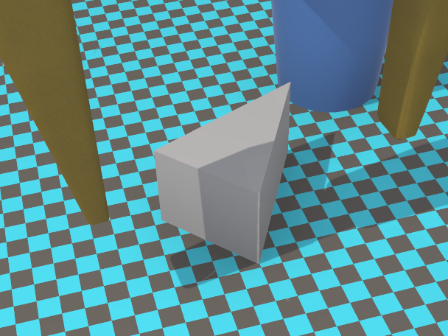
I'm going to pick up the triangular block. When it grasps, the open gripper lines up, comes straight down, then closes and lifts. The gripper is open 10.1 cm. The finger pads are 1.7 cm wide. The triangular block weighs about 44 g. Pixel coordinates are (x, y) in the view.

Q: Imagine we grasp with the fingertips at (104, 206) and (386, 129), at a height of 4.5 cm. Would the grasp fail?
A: Yes
